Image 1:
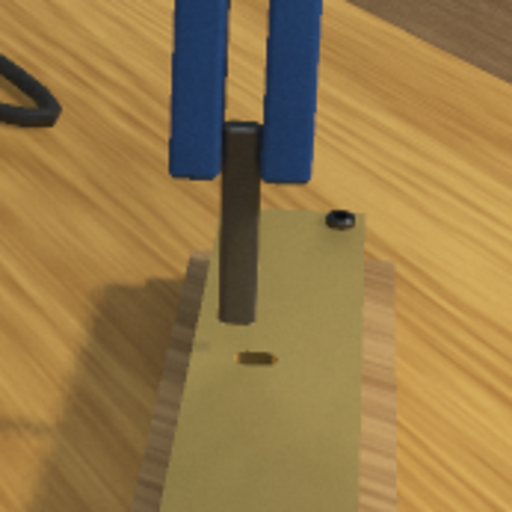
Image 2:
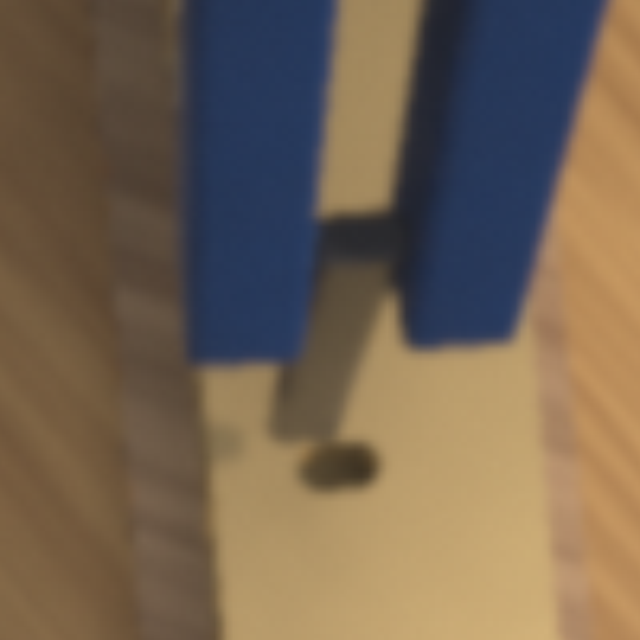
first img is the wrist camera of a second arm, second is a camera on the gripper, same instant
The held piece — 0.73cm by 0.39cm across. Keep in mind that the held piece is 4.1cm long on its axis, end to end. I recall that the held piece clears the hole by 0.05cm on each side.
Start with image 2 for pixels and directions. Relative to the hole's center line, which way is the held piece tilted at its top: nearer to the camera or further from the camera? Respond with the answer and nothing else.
nearer
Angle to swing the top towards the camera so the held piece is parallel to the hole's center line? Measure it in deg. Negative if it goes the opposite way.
-2
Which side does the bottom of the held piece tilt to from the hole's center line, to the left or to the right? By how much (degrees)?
1° left
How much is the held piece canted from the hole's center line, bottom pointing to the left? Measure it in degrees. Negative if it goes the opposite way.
1
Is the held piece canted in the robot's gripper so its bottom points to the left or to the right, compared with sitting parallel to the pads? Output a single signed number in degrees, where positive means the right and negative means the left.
0
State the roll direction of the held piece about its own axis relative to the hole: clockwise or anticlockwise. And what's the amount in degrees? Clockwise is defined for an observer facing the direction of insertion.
0°
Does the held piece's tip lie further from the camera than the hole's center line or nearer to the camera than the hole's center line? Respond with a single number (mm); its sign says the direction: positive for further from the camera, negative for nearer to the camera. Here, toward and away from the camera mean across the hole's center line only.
0.4
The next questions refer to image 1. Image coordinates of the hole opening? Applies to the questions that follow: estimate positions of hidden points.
[256, 358]
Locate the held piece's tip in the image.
[237, 321]
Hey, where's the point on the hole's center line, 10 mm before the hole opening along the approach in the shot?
[257, 314]
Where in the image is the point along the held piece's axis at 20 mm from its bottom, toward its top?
[239, 230]
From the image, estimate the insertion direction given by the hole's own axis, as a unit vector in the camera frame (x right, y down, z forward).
[0.01, 0.85, 0.52]
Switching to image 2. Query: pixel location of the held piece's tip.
[303, 424]
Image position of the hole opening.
[338, 466]
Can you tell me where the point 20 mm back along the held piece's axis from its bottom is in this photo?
[326, 346]
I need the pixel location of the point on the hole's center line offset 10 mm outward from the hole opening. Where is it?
[350, 430]
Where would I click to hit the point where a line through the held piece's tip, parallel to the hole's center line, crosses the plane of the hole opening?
[296, 449]
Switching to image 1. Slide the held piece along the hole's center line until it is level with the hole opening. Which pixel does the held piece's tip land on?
[236, 351]
